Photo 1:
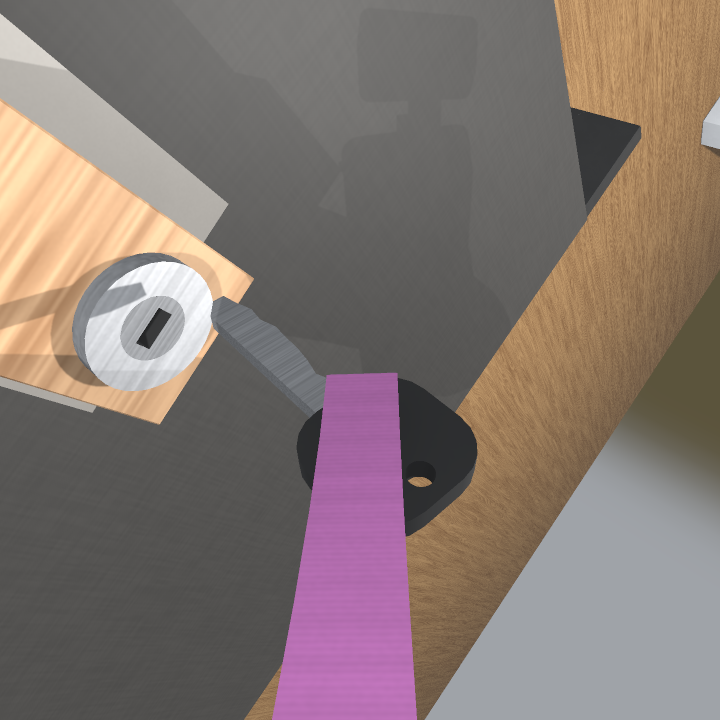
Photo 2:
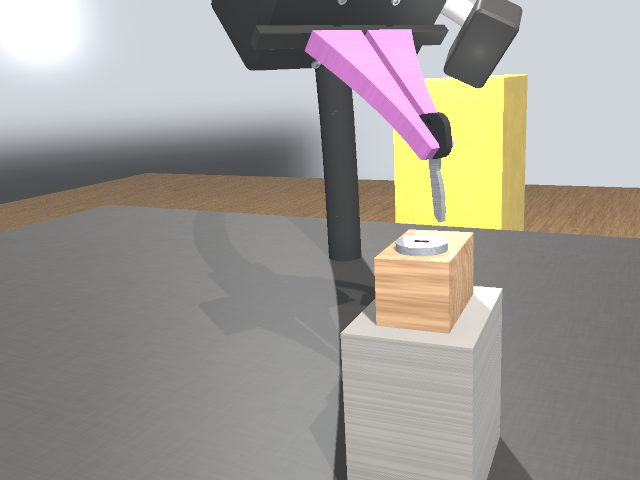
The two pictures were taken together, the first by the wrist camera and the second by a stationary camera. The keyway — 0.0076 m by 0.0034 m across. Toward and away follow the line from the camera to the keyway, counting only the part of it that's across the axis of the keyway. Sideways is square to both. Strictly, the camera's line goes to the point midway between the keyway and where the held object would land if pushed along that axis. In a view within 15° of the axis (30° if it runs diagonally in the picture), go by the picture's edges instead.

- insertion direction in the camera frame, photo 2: [0.05, 0.97, 0.24]
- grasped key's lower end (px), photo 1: (219, 304)
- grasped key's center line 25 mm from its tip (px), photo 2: (436, 170)

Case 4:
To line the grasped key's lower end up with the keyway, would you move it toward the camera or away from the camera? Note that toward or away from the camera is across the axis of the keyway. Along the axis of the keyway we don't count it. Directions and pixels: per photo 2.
away
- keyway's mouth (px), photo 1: (153, 328)
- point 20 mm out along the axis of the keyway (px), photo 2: (421, 202)

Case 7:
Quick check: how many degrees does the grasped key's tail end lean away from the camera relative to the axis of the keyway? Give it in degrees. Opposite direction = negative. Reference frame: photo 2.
+1
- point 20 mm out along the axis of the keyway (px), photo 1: (220, 380)

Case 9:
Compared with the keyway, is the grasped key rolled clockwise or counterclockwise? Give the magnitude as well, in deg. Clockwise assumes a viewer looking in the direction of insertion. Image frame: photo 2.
34° clockwise
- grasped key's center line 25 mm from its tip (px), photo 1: (309, 384)
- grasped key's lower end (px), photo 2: (441, 221)
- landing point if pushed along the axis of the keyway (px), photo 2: (441, 242)
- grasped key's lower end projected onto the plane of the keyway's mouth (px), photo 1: (184, 281)

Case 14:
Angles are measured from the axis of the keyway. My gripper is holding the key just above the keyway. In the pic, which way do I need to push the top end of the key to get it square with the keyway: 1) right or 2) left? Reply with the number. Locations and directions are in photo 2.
1

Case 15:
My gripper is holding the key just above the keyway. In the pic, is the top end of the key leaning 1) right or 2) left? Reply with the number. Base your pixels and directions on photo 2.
2
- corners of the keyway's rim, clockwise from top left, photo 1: (158, 307), (171, 314), (149, 349), (135, 343)
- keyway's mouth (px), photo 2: (421, 241)
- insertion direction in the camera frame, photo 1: [-0.72, -0.45, 0.53]
